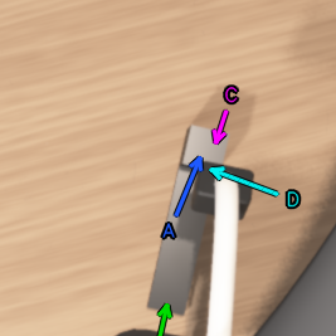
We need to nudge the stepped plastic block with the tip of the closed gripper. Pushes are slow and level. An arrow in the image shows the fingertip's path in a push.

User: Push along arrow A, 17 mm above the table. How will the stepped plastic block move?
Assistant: It slides along with almost no turn.
